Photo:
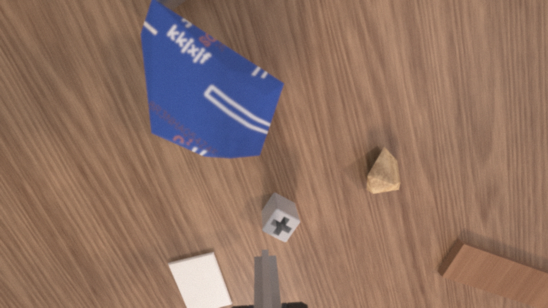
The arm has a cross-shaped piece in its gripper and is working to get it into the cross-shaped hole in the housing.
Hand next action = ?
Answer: Swing the cross-shaped piece's tail end 2 degrees nearer to the camera, pivoting on its tip. Turn it 33 degrees clockwise, as seen from its tail end. Shift the cross-shaped piece 8 mm to the right and 11 mm nearer to the camera. Then guide it straight in.
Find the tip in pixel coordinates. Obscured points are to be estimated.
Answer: [265, 258]
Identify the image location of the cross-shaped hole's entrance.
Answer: [281, 226]
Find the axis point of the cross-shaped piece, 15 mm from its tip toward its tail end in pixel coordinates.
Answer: [266, 285]
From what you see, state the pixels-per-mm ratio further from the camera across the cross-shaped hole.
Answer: 2.0
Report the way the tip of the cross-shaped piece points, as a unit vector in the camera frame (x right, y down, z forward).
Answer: [-0.06, -0.33, 0.94]
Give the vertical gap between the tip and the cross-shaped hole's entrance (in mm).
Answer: 6
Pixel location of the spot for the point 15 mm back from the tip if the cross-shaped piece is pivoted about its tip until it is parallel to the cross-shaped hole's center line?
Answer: [266, 284]
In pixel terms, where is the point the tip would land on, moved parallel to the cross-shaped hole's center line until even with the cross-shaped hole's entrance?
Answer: [264, 249]
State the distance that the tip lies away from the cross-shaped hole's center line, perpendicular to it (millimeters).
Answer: 14
